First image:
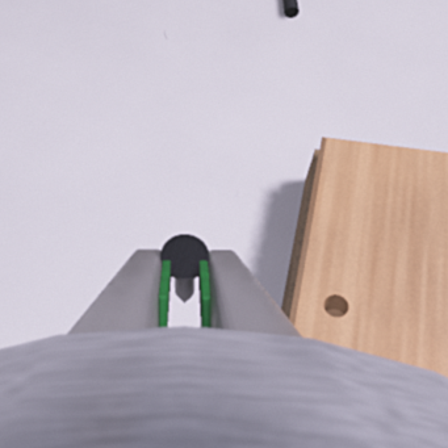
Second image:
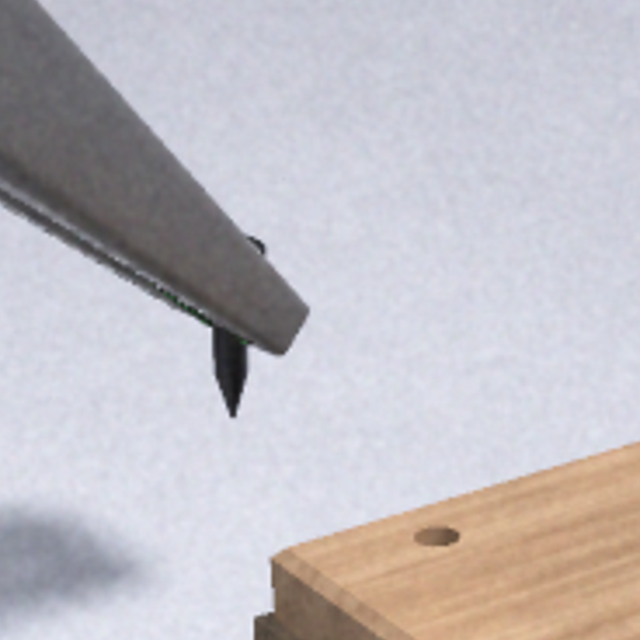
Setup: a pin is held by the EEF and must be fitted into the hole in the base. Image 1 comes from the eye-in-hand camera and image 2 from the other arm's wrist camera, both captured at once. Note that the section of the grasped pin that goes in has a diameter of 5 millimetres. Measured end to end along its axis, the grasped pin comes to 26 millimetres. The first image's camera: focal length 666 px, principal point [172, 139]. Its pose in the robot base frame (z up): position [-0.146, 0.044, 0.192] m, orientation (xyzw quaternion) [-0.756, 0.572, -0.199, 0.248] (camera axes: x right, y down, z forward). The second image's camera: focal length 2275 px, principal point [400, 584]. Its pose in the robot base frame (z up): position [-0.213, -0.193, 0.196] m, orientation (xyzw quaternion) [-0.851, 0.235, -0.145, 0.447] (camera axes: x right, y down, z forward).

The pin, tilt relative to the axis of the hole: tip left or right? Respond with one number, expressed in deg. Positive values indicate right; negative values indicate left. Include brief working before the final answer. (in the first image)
Tip at [184, 302]
20 mm back along its center line: [184, 267]
If it were straight, that would be at [174, 263]
The difference has a component of 10.4 px right
At about 4.33 px/mm, that's 10.4 / 4.33 = 2.4 mm
Its rear end leans asin(2.4 / 20) = 7° that way, so its tip points left
Final answer: -7
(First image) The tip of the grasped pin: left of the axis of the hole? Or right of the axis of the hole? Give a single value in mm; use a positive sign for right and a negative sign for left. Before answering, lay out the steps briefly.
Tip at [184, 302], hole at [336, 305]
Gap along the axis ≈ 8.1 mm
Pushed straight in, it lands at [188, 315]
Its miss has a component of 148.5 px left
Scale that way ≈ 3.88 px/mm
Offset = 148.5 / 3.88 = 38.3 mm
Final answer: -38.3
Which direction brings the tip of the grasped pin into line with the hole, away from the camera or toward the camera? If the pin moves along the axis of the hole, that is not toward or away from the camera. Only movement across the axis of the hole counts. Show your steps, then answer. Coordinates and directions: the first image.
The first image: tip at [184, 302], hole at [336, 305]
The second image: tip at [233, 417], hole at [437, 536]
Let g be the gap along the axis, d the offset away from the first image's camera, and s the offset to the right in the first image
s ≈ -38.3 mm
In the first image it looks -6.1 mm out along the axis: 0.43 g + 0.87 d + 0.22 s = -6.1
In the second image it looks 18.3 mm out along the axis: 0.9 g + 0.31 d - 0.3 s = 18.3
Solving: g = 8.0 mm, d = -1.3 mm
Final answer: away
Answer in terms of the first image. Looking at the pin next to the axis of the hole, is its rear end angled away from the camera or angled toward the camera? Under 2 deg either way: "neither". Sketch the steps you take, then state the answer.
If it were straight, the pin would be seen about 26° from end-on
It's seen about 22° from end-on
Its rear end leans 26 - 22 = 4° toward the camera, so its tip points away from the camera
Final answer: toward
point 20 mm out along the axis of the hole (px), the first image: [341, 268]
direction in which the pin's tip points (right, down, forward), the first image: [0.01, 0.59, 0.81]
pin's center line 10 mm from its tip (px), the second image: [230, 355]
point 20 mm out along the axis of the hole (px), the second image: [431, 398]
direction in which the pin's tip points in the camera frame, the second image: [0.00, 0.83, 0.55]
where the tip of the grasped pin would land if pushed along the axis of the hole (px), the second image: [237, 469]
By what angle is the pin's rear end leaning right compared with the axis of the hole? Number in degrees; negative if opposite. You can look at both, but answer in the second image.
2
